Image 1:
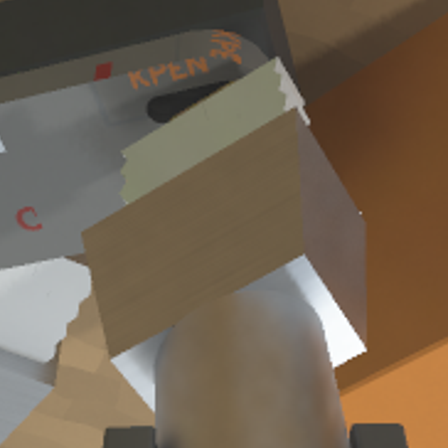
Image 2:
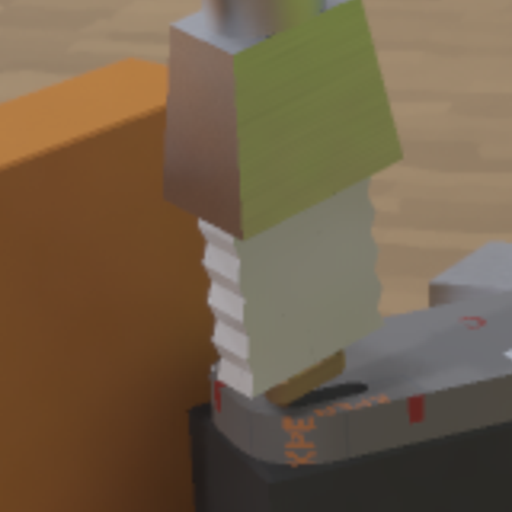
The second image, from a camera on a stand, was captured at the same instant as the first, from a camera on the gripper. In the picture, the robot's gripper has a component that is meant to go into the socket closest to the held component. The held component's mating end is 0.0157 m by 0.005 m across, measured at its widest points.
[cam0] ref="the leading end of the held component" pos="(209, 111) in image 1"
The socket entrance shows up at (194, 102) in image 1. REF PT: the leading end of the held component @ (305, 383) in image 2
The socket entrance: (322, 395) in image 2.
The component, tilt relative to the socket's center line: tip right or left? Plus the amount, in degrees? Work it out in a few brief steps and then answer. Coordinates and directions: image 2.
Tip at (305, 383)
50 mm back along its center line: (276, 111)
If it were straight, that would be at (289, 87)
The difference has a component of 14.0 px left
At about 6.48 px/mm, that's 14.0 / 6.48 = 2.2 mm
Its rear end leans asin(2.2 / 50) = 3° that way, so its tip points right
Answer: Right, 3°
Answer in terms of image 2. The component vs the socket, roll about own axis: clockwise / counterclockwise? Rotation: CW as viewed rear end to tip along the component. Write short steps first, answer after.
Across its tip, its midline runs from (270, 402) to (340, 364)
Matched to the socket, that would run from (264, 396) to (346, 369)
So it's rolled about 16° counterclockwise
Answer: Counterclockwise
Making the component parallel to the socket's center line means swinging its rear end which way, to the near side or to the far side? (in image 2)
Far side
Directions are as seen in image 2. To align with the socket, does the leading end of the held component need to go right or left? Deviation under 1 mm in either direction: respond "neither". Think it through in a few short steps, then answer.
Tip at (305, 383), socket at (322, 395)
Gap along the axis ≈ 2.4 mm
Pushed straight in, it lands at (306, 396)
Its miss has a component of 15.7 px left
Scale that way ≈ 6.2 px/mm
Offset = 15.7 / 6.2 = 2.5 mm
Answer: Right
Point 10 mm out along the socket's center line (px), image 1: (192, 138)
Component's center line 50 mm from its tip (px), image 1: (229, 274)
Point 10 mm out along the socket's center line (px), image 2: (319, 337)
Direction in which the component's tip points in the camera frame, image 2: [0.10, 0.86, 0.51]
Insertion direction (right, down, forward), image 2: [0.06, 0.94, 0.34]
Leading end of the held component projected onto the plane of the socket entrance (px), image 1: (210, 102)
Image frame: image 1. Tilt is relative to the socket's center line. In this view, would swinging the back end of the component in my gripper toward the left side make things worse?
No
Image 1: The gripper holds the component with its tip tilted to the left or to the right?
The tip is tilted to the left.
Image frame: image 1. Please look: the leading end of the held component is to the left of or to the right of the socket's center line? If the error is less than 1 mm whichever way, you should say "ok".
Right
